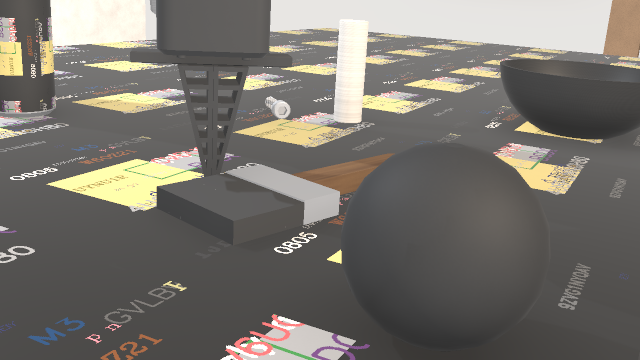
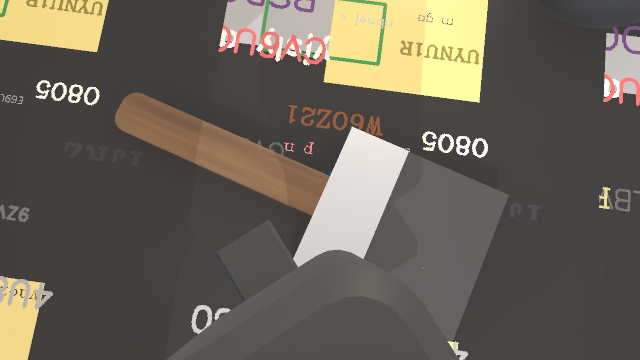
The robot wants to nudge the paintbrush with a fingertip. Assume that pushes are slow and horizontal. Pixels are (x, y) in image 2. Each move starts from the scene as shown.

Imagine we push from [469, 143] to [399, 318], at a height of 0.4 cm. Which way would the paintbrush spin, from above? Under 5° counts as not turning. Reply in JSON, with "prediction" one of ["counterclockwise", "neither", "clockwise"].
{"prediction": "clockwise"}

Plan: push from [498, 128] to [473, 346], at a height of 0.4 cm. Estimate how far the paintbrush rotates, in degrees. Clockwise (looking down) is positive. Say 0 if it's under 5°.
38

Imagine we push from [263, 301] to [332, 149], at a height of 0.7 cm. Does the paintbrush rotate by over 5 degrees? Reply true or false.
true

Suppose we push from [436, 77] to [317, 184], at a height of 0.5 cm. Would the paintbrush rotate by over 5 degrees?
Yes

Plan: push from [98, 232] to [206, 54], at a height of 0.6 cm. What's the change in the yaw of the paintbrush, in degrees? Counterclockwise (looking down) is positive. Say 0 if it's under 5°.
-28

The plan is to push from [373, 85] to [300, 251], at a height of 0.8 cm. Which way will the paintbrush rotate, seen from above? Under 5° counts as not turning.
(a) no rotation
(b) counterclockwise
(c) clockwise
b

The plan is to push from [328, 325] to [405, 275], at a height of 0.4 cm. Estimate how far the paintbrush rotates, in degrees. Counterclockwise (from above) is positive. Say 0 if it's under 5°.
16

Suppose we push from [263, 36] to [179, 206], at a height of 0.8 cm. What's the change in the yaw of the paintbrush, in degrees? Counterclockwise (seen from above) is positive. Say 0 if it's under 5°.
26
